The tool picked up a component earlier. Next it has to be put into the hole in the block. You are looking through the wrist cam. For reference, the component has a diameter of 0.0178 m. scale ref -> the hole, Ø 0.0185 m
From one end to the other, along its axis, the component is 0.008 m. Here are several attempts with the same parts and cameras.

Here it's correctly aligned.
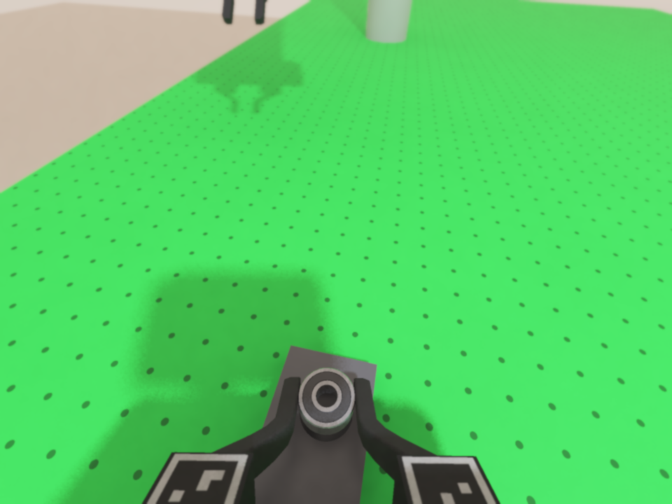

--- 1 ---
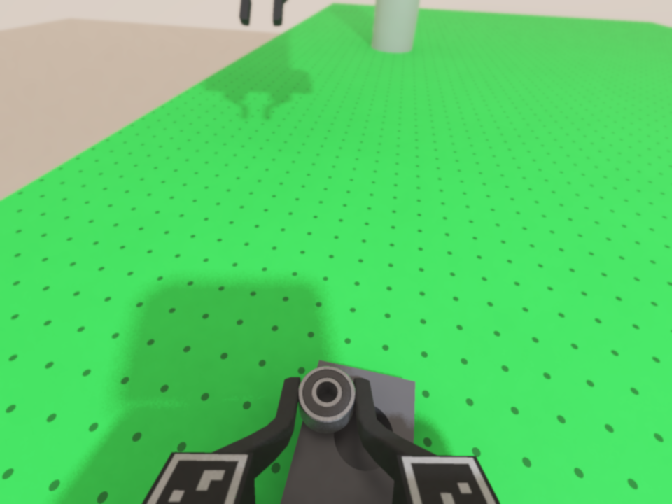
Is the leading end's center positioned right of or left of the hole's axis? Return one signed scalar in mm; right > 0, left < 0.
-13.1
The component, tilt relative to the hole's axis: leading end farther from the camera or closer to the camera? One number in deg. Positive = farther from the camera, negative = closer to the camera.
-7.2
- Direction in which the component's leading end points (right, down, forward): [-0.04, 0.79, 0.61]
